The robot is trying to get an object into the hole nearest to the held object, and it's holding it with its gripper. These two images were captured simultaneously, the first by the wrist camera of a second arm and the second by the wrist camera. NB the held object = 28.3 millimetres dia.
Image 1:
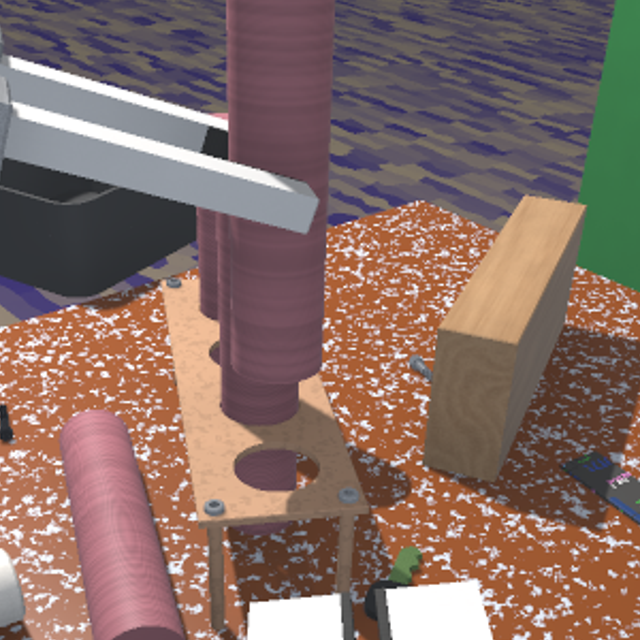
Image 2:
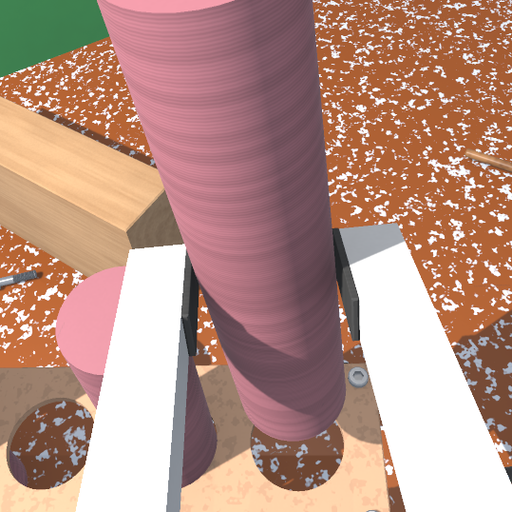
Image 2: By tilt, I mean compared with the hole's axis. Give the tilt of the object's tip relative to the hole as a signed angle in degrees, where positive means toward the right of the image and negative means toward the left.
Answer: +4°
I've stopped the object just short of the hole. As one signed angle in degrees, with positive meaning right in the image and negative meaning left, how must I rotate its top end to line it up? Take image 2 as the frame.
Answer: 4°
